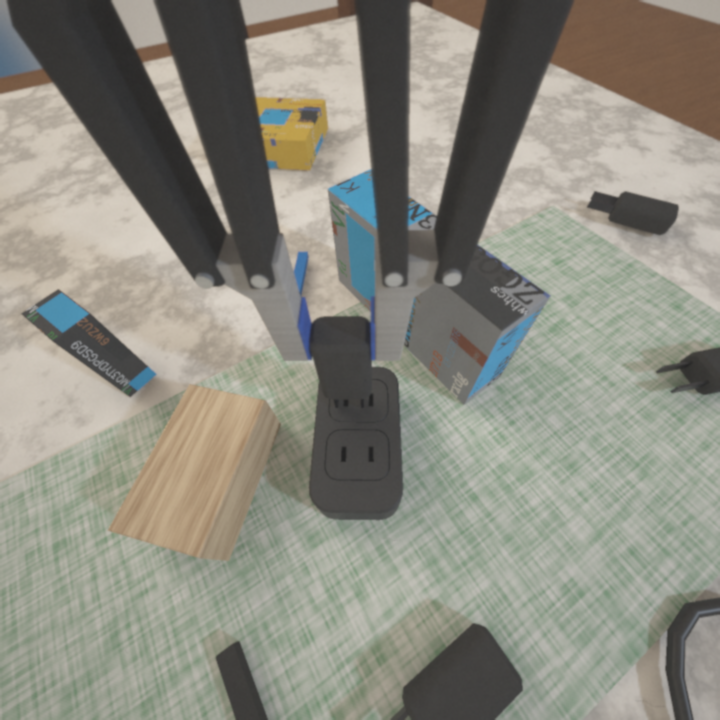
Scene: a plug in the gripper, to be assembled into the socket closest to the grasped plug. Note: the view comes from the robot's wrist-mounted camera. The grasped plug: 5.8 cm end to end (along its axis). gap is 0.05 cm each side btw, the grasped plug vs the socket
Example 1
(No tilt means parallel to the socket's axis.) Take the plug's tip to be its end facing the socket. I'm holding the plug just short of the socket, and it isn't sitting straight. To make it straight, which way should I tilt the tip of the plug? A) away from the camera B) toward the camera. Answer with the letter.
A

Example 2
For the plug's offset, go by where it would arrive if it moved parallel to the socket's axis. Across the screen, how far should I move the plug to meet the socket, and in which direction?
4.5 mm to the right

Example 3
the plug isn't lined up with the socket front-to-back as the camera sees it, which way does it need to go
back, away from the camera
